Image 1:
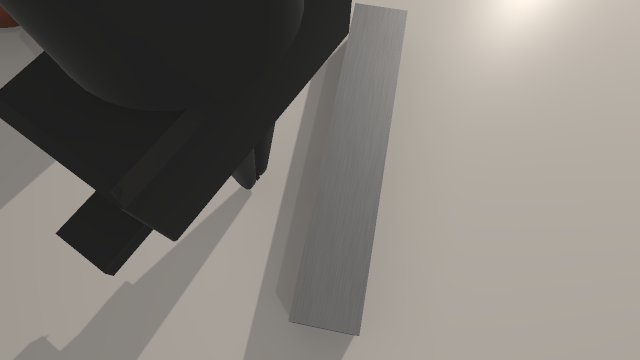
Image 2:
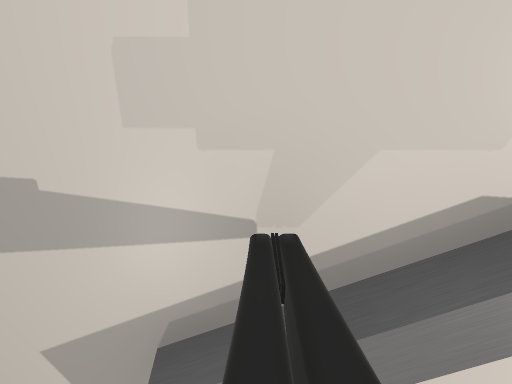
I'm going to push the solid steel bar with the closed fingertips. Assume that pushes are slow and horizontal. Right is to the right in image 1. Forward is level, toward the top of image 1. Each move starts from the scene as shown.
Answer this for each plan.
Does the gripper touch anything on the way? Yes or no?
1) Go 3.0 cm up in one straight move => No
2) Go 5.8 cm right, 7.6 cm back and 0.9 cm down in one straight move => Yes
